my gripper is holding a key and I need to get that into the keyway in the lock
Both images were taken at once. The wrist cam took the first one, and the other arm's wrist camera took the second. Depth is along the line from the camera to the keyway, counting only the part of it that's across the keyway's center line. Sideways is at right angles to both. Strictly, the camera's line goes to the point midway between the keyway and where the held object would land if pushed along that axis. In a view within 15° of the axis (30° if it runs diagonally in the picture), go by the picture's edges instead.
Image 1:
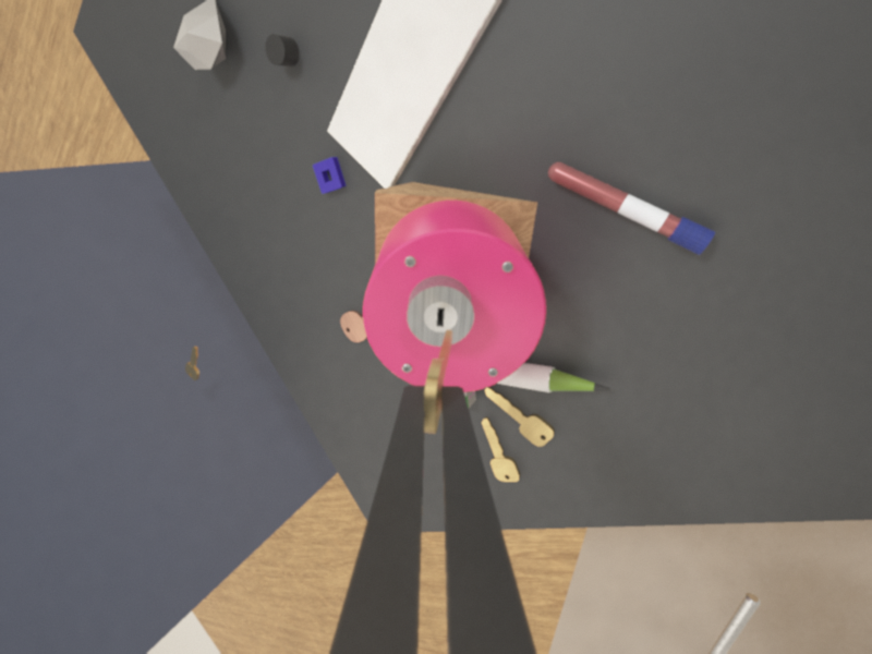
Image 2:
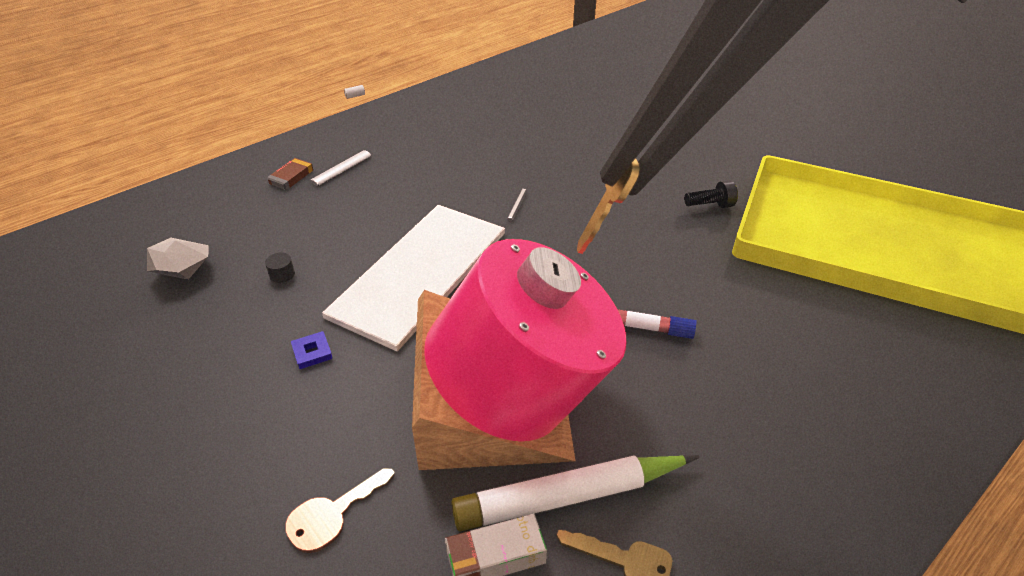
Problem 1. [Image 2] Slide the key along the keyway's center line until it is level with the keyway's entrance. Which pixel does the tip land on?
(562, 272)
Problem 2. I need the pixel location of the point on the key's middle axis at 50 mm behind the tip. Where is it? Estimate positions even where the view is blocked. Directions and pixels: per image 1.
(430, 410)
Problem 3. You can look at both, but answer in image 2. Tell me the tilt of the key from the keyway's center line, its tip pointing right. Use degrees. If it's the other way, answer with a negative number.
8
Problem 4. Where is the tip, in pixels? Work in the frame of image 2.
(579, 251)
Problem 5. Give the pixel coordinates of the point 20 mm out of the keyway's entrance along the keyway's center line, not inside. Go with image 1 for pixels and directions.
(440, 340)
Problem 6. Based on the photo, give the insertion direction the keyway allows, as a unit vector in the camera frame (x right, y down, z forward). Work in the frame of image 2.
[-0.50, 0.66, 0.57]
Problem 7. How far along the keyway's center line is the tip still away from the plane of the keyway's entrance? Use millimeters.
14.6 mm
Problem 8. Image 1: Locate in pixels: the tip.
(449, 336)
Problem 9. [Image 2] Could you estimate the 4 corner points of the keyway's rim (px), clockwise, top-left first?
(552, 262), (557, 264), (559, 276), (554, 274)
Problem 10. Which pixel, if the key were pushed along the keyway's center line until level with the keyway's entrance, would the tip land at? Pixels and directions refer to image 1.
(448, 319)
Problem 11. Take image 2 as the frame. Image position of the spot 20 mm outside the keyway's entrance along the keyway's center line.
(579, 239)
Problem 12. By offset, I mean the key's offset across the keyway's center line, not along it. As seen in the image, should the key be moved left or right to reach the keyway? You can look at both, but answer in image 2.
Left
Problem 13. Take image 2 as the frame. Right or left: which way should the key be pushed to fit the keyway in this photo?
It should be pushed to the left.
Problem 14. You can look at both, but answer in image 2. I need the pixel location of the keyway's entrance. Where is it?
(555, 269)
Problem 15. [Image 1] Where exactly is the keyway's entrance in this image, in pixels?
(440, 317)
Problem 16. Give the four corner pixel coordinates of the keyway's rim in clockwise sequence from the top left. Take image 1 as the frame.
(437, 307), (444, 308), (443, 326), (436, 326)
